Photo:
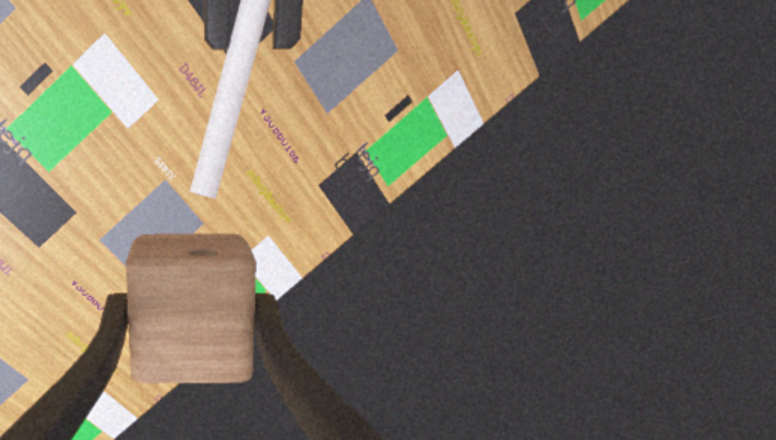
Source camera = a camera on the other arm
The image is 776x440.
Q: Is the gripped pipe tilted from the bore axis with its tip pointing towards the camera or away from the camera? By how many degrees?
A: towards, 9°
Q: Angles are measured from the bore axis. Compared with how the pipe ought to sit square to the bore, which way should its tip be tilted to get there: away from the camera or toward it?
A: Away from the camera
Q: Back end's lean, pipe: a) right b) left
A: a
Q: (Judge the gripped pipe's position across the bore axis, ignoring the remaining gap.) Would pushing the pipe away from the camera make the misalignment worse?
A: Yes
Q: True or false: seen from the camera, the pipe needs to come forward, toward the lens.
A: True
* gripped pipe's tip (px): [202, 195]
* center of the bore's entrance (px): [203, 252]
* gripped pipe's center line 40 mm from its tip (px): [249, 22]
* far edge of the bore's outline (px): [203, 248]
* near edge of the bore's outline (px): [203, 255]
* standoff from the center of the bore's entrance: 12.8 mm
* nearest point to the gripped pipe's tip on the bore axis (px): [203, 198]
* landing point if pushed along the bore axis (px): [202, 247]
